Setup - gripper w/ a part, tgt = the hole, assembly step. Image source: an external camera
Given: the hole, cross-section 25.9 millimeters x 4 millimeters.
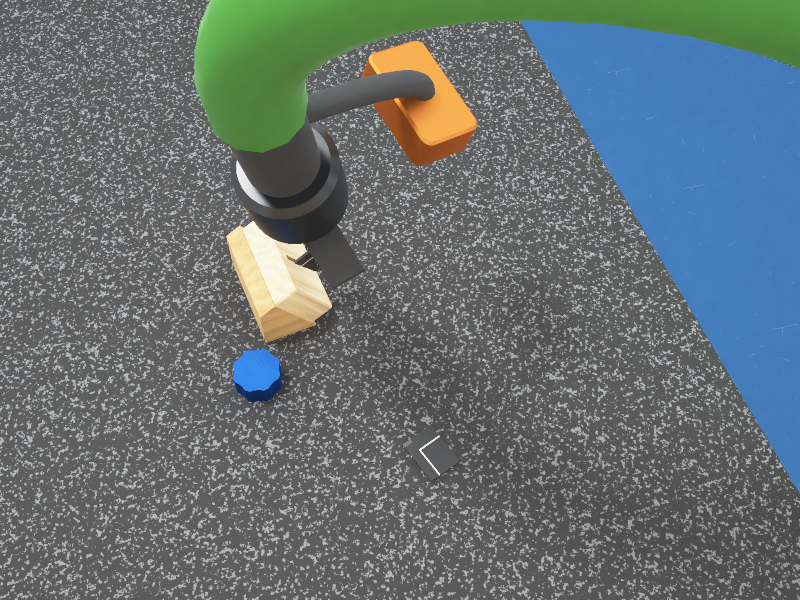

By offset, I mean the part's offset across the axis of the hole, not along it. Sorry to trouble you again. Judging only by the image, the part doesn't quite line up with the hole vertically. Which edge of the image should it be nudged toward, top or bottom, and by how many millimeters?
Top, 5.8 mm
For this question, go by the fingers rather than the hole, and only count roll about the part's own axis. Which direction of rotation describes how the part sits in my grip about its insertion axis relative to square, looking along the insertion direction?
Clockwise
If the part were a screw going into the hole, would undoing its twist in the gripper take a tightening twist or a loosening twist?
It would take a loosening twist of 14 degrees.
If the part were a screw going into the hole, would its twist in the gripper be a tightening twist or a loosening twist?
It would be a tightening twist of 14 degrees.
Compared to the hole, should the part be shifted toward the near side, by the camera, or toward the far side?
Toward the far side, 14.2 mm.
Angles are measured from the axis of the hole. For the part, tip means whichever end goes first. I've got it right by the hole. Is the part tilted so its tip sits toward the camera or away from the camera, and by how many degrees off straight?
Tip away from the camera, 4°
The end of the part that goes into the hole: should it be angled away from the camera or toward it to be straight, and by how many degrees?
Toward the camera, 4°
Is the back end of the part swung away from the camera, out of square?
No
